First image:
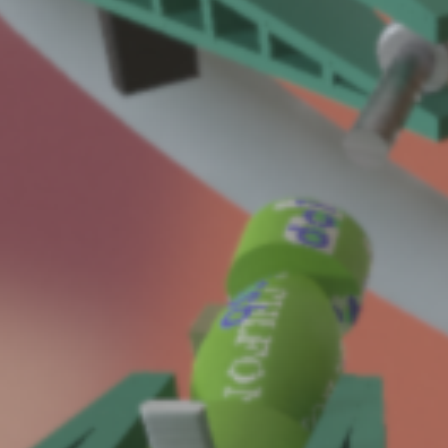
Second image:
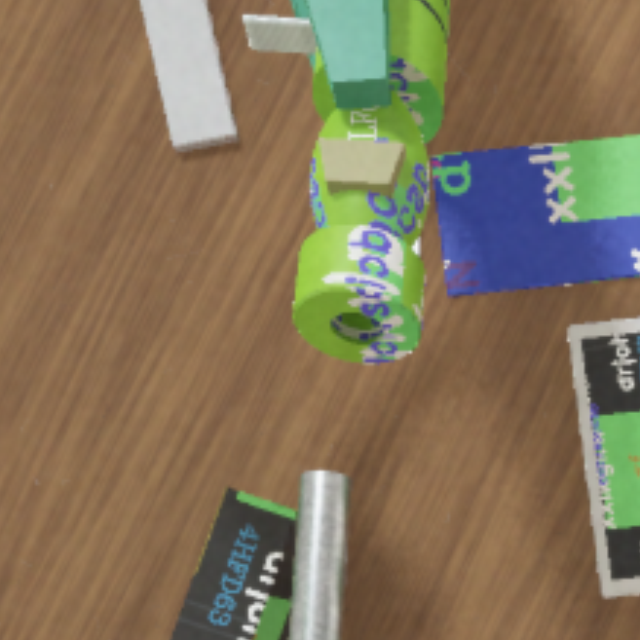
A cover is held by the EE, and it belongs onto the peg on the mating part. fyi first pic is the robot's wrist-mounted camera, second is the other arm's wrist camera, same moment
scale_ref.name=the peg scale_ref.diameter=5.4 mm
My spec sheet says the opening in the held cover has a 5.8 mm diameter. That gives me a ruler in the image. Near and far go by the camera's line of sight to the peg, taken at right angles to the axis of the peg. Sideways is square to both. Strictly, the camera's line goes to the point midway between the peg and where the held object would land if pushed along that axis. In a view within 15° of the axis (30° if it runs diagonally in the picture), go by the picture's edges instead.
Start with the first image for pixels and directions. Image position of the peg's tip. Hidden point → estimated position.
(365, 148)
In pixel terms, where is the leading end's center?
(309, 249)
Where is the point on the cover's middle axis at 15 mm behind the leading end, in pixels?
(281, 337)
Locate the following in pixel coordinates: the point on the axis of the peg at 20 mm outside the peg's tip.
(310, 246)
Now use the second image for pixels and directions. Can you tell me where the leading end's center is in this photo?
(357, 328)
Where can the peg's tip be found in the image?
(326, 479)
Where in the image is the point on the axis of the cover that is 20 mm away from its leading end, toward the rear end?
(370, 186)
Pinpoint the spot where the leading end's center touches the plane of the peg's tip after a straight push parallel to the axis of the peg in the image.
(348, 475)
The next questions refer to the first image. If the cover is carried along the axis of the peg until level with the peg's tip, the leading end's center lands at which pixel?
(356, 166)
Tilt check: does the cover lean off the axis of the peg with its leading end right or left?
left
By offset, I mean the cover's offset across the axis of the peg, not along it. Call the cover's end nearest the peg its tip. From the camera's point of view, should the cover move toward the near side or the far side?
Toward the near side.
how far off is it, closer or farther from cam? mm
farther, 2.9 mm
